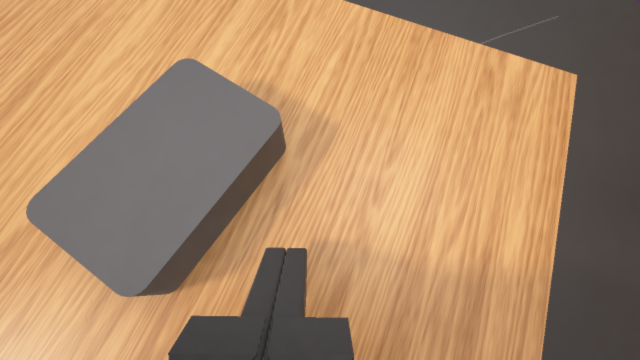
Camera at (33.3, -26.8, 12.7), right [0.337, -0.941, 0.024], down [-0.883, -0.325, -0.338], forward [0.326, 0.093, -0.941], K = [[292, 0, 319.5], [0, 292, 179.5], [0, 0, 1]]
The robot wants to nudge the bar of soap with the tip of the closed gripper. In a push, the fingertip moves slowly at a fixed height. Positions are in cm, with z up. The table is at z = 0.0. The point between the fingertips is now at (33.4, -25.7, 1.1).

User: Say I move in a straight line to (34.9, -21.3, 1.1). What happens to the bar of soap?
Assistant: It slides along with almost no turn.

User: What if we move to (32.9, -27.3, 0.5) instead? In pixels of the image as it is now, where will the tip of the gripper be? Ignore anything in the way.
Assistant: (322, 299)

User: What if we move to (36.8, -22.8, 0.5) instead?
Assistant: (255, 174)
